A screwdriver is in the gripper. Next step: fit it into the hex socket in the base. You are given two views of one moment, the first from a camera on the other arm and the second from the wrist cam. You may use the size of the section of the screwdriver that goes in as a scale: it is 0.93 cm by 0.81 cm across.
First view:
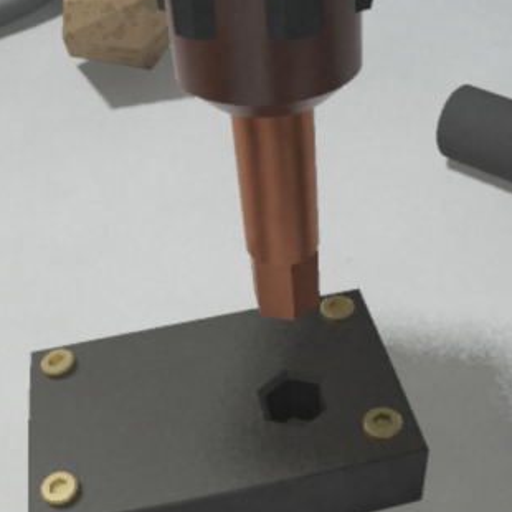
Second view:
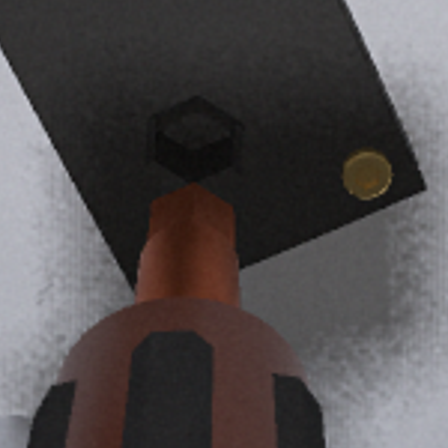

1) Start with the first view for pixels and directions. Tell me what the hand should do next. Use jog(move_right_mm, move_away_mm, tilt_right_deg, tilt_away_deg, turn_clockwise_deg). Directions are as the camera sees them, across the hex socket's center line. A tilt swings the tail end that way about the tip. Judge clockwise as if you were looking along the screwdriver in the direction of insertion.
jog(0.0, 0.0, 0, 0, 0)
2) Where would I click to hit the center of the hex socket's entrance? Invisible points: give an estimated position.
(295, 398)
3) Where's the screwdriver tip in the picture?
(287, 300)
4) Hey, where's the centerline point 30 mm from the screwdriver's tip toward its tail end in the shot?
(271, 100)
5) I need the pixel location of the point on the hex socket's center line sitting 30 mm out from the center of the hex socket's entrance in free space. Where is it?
(282, 245)
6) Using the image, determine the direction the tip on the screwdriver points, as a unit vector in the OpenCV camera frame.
[0.04, 0.72, 0.69]
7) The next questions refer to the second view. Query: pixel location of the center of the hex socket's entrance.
(194, 146)
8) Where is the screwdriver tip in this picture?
(190, 222)
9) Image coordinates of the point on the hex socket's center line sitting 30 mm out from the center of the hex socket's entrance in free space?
(189, 265)
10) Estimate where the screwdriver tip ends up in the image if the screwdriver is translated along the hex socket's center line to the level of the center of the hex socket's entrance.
(194, 146)
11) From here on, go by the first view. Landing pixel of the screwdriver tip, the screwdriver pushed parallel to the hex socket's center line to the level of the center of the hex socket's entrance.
(295, 398)
